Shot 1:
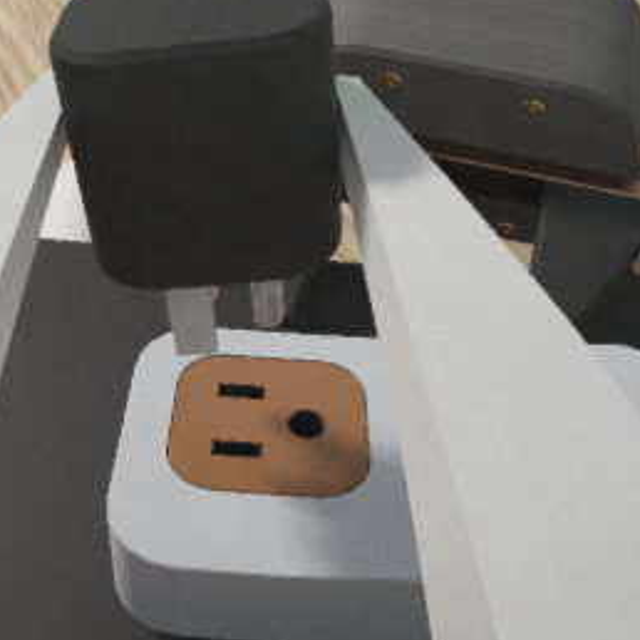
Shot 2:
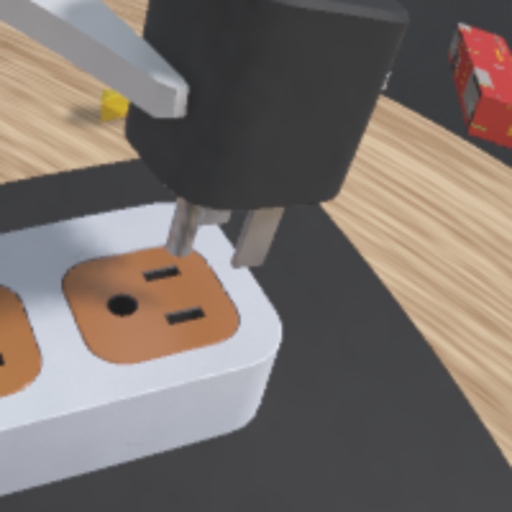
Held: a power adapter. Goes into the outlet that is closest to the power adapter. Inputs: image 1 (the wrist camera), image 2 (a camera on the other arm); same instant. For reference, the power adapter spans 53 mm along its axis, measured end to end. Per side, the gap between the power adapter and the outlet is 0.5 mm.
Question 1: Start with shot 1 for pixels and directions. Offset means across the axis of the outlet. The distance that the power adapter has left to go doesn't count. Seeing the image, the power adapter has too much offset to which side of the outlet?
The left
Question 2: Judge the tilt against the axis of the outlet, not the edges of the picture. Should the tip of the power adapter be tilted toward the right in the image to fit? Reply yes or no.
no
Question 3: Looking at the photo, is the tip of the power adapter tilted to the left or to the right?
To the right.
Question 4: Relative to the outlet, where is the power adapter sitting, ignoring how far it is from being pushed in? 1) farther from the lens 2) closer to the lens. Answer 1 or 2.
1
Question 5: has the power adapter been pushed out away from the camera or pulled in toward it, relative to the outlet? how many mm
pushed out away from the camera, 5 mm
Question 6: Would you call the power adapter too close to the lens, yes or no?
No
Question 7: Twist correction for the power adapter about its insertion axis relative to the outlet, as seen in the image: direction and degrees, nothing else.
clockwise 4°
